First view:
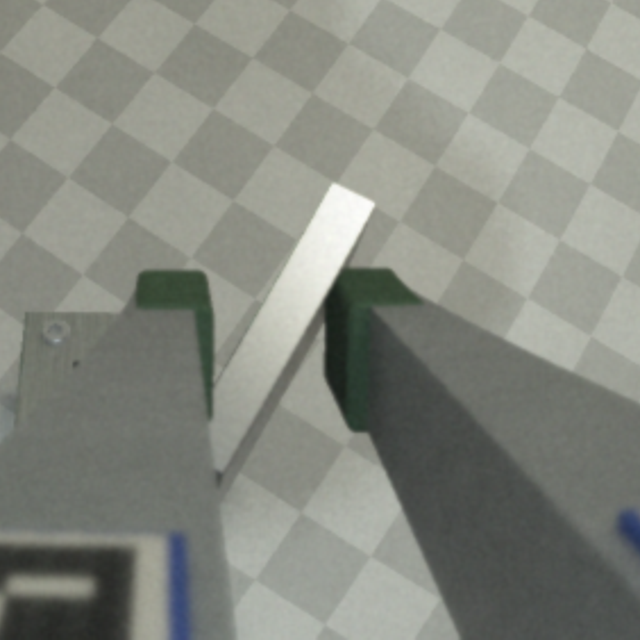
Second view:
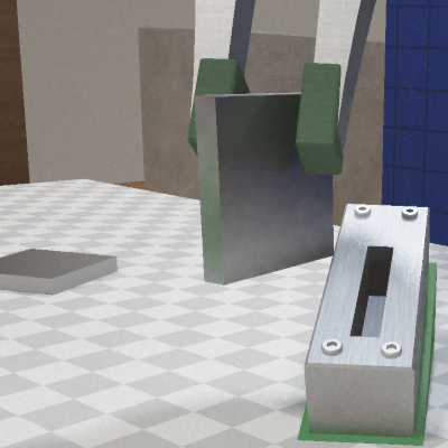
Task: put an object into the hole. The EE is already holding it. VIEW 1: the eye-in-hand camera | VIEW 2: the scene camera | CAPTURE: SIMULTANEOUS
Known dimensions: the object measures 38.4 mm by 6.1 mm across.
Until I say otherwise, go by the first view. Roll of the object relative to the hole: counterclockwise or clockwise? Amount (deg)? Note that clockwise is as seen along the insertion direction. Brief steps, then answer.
Across its leading end, its midline runs from (231, 403) to (267, 422)
Matched to the hole, that would run from (228, 413) to (270, 412)
So it's rolled about 30° clockwise
Final answer: 30 degrees clockwise

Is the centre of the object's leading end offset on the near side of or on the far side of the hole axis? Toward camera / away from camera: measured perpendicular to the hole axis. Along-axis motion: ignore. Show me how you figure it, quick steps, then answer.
The first view: leading end at (249, 412), hole at (90, 463)
The second view: leading end at (273, 268), hole at (373, 288)
Let g be the gap along the axis, d the offset away from the first view's camera, and s the offset to the right in the first view
s ≈ 23.4 mm
In the first view it looks 5.4 mm out along the axis: 0.55 g + 0.83 d - 0.1 s = 5.4
In the second view it looks 5.3 mm out along the axis: 0.82 g - 0.57 d + 0.07 s = 5.3
Solving: g = 7.5 mm, d = 4.4 mm
Final answer: Far side

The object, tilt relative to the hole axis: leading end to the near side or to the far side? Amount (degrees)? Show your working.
Leading end at (249, 412)
30 mm back along its center line: (271, 350)
If it were straight, that would be at (261, 277)
The difference has a component of 63.5 px to the near side
At about 6.06 px/mm, that's 63.5 / 6.06 = 10.5 mm
Its back end leans asin(10.5 / 30) = 20° that way, so its leading end points to the far side
Final answer: 20 degrees to the far side

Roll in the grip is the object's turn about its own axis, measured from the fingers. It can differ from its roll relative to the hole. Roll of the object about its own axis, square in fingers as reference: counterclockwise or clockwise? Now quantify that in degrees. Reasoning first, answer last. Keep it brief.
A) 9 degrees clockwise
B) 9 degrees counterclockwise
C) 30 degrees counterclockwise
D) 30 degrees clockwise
Across its leading end, its midline runs from (231, 403) to (267, 422)
Square in the fingers, that would run from (228, 413) to (270, 412)
So it's rolled about 30° clockwise
Final answer: D

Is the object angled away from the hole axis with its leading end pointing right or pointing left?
Left

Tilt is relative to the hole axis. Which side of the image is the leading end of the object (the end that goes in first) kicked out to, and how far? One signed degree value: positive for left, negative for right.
2°

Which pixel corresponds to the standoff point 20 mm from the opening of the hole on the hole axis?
(83, 384)

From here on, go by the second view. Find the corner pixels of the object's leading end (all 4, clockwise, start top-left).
(204, 282), (315, 253), (333, 255), (224, 285)

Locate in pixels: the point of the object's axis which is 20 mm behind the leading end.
(270, 184)

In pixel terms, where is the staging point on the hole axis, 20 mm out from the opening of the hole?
(372, 218)

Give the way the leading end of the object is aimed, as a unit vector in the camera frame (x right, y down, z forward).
[-0.02, 0.97, 0.24]

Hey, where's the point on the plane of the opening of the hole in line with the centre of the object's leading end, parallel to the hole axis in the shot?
(276, 293)

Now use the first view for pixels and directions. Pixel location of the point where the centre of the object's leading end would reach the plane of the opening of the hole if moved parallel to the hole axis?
(247, 441)
